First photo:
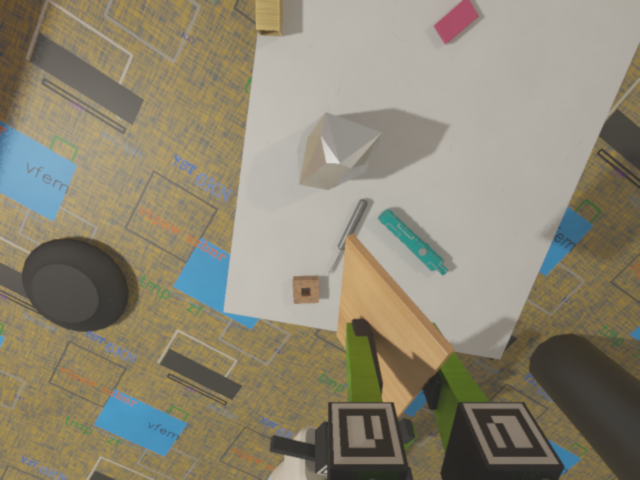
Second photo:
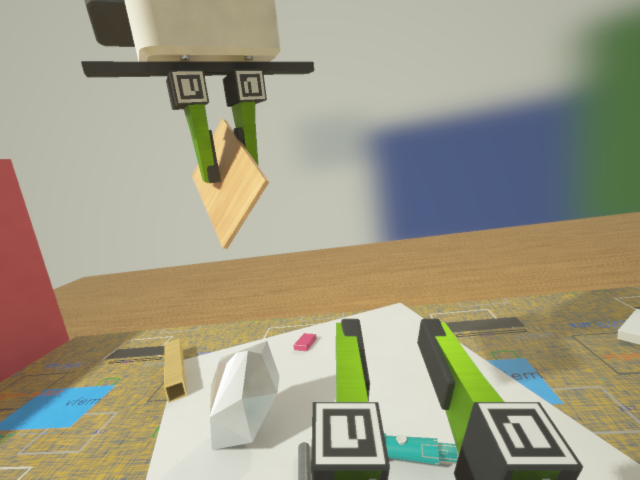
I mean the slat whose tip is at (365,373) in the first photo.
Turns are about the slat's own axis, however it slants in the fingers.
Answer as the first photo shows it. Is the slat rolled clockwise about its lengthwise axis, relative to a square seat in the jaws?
No
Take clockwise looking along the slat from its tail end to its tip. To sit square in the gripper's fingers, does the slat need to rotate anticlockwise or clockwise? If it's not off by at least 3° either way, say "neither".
Clockwise
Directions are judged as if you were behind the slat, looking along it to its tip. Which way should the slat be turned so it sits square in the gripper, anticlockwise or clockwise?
Clockwise
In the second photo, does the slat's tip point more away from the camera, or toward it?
Toward
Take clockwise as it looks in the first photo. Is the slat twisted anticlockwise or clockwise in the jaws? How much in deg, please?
31.4° anticlockwise
